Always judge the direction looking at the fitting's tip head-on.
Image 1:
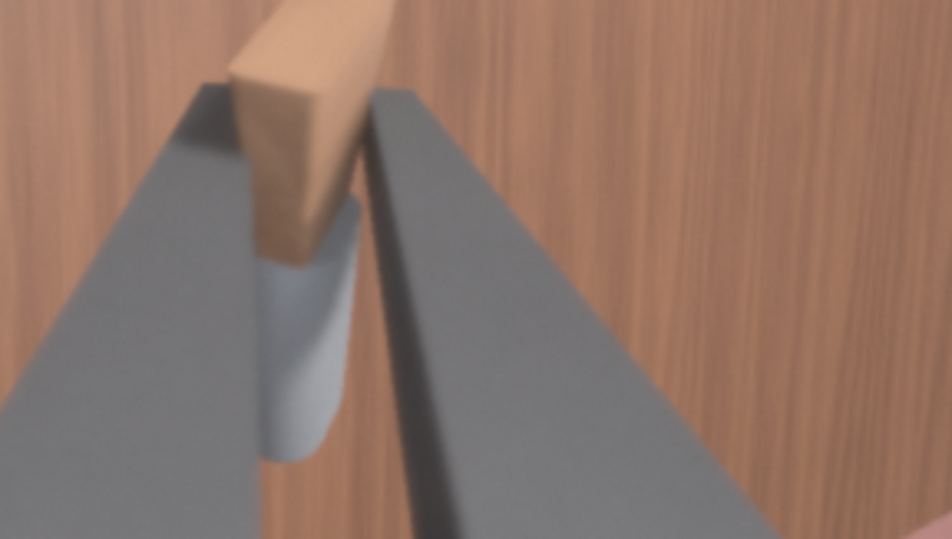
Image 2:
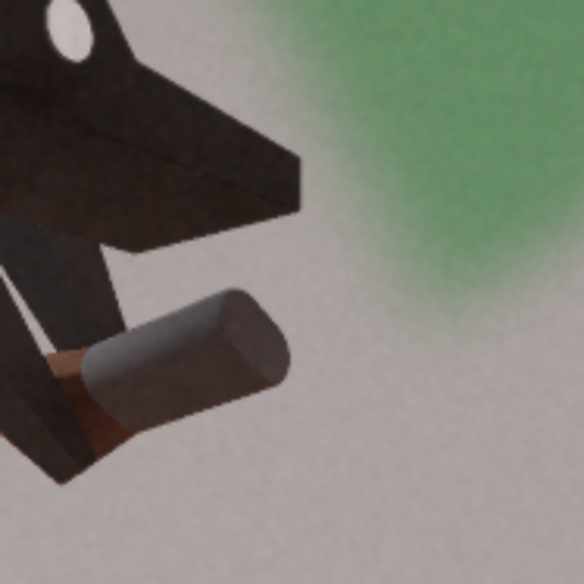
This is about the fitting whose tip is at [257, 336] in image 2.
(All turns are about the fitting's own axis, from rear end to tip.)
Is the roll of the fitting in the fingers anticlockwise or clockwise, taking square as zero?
Anticlockwise
